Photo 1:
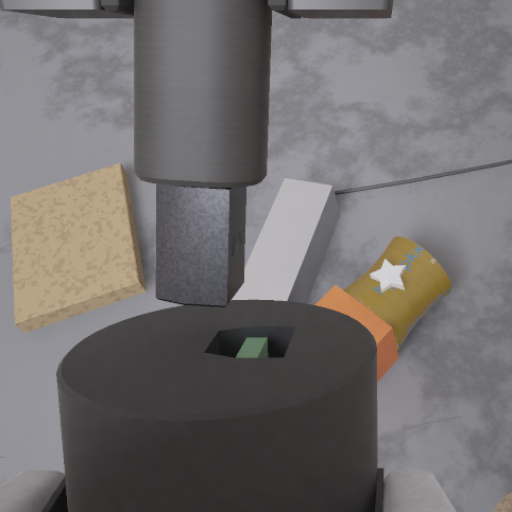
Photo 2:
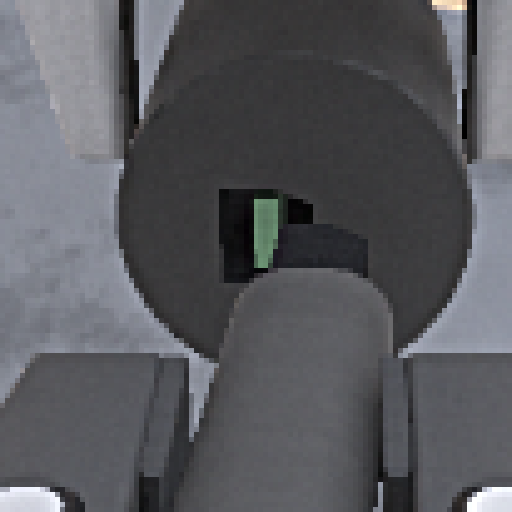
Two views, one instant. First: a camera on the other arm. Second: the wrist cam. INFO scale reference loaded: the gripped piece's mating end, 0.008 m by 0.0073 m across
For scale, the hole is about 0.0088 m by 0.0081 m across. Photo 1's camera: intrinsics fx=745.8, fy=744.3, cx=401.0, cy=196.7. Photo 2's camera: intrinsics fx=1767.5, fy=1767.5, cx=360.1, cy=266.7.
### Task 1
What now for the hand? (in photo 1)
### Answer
Swing the gripped piece's tail end 3° left, pivoting on its tip. Shift the gripped piece 4.9 mm right and 2.0 mm toward the camera. Then guide it straight in.
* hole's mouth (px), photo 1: [251, 341]
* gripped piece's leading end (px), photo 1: [200, 293]
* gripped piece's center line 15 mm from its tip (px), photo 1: [202, 148]
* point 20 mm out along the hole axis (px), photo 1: [243, 147]
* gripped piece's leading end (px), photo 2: [325, 267]
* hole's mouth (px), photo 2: [266, 237]
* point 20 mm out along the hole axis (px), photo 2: [253, 337]
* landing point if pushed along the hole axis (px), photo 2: [326, 245]
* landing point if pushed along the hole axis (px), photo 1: [202, 338]
